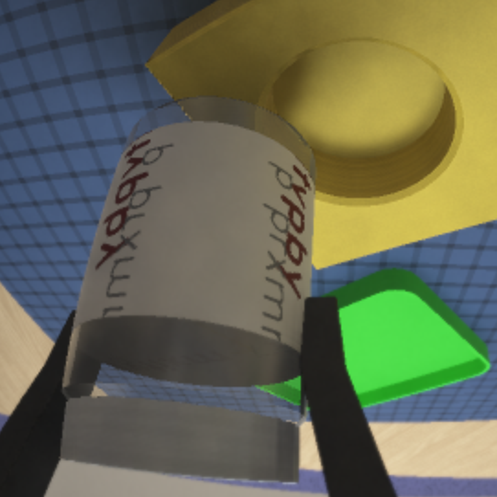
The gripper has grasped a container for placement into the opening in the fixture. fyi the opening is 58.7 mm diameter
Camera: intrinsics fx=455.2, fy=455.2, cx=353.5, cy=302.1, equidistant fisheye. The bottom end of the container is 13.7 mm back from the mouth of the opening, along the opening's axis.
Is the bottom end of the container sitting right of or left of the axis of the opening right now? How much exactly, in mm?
Left, 38.7 mm

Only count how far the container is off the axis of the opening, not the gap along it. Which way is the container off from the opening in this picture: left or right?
left

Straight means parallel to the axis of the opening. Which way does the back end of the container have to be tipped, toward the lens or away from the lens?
Toward the lens

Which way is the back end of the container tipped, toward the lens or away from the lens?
Away from the lens
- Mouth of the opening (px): (359, 132)
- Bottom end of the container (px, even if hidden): (220, 163)
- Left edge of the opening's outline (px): (261, 117)
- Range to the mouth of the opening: 13.9 cm
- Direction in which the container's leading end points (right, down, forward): [0.00, -0.92, 0.39]
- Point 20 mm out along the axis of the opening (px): (360, 175)
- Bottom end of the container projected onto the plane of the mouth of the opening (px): (229, 135)
